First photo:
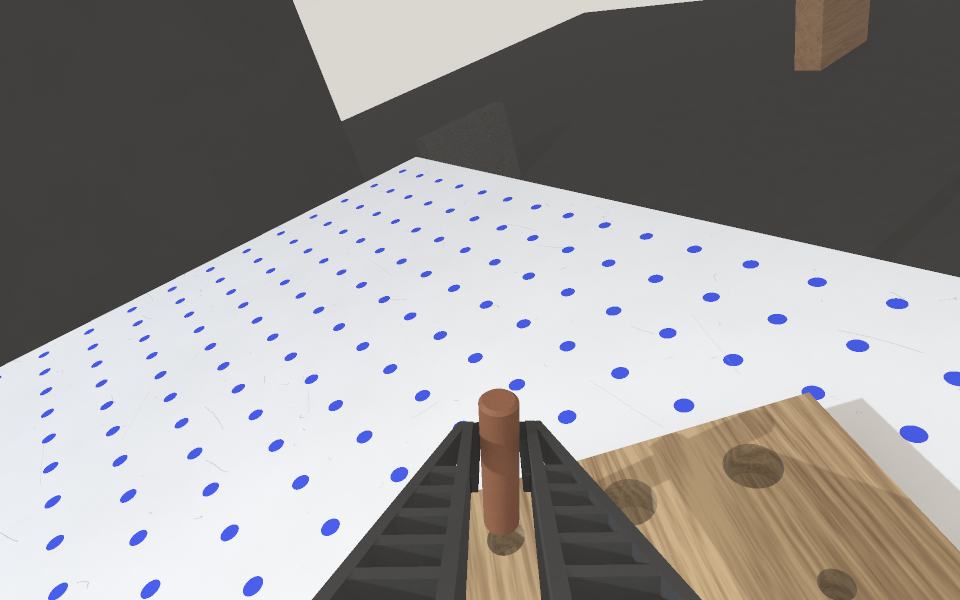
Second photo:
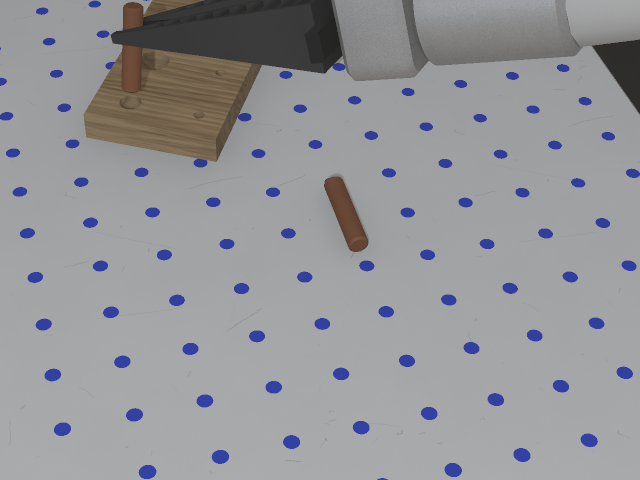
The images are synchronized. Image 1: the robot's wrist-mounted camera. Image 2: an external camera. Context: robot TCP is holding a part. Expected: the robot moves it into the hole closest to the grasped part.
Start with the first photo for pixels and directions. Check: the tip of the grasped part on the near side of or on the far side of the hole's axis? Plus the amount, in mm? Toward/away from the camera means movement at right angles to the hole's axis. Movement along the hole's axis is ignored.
near side, 1 mm
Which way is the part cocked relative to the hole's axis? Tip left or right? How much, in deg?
left, 13°
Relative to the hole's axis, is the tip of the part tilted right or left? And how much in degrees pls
left, 13°
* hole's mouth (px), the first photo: (506, 537)
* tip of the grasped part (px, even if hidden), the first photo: (501, 522)
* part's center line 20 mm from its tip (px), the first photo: (500, 467)
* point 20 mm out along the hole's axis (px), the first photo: (486, 488)
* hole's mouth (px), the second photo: (130, 102)
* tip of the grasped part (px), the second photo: (131, 89)
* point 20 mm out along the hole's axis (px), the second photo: (127, 67)
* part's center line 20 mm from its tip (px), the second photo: (132, 49)
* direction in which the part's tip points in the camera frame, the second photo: [-0.10, 0.85, 0.52]
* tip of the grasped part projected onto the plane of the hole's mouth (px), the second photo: (132, 102)
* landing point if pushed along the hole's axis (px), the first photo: (508, 539)
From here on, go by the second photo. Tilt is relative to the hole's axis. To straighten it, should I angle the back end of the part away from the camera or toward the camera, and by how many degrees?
Toward the camera, 12 degrees
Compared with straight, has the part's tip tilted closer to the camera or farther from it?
Closer to the camera.
